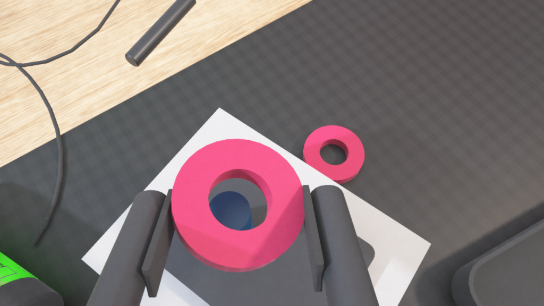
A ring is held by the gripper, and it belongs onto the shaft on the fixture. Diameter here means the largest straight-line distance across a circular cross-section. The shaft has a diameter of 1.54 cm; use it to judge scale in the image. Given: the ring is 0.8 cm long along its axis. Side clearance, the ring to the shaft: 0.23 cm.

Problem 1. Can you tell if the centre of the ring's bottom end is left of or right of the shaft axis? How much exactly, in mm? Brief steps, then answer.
Bottom at [237, 206], shaft at [228, 211]
Gap along the axis ≈ 11.2 mm
Pushed straight on, it lands at [239, 216]
Its miss has a component of 9.1 px right
Scale that way ≈ 2.86 px/mm
Offset = 9.1 / 2.86 = 3.2 mm
Answer: Right, 3.2 mm
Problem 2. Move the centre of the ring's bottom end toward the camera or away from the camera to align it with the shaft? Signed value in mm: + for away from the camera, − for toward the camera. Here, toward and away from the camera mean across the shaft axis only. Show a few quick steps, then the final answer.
Bottom at [237, 206], shaft at [228, 211]
Gap along the axis ≈ 11.2 mm
Pushed straight on, it lands at [239, 216]
Its miss has a component of 7.5 px toward the camera
Scale that way ≈ 2.72 px/mm
Offset = 7.5 / 2.72 = 2.8 mm
Answer: 2.8
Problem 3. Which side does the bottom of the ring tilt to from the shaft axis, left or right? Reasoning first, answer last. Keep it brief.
Bottom at [237, 206]
10 mm back along its center line: [241, 196]
If it were straight, that would be at [234, 196]
The difference has a component of 6.9 px right
At about 3.31 px/mm, that's 6.9 / 3.31 = 2.1 mm
Its rear end leans asin(2.1 / 10) = 12° that way, so its bottom points left
Answer: Left
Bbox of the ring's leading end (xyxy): [171, 149, 298, 272]
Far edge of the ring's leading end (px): [221, 150]
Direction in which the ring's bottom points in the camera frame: [-0.22, 0.42, 0.88]
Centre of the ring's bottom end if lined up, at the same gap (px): [225, 201]
